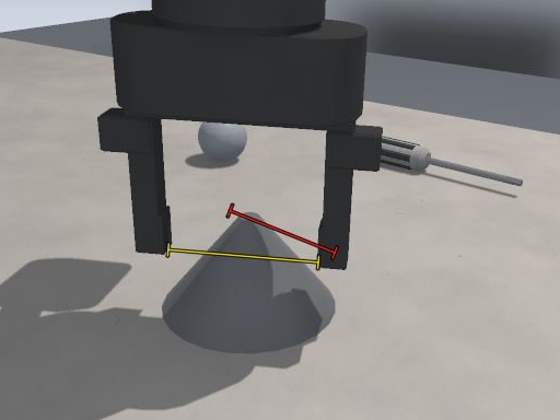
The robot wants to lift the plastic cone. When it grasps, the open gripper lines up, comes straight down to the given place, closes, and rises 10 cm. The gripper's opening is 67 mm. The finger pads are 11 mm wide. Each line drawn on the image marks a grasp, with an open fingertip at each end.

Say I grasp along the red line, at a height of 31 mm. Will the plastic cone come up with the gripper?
No.
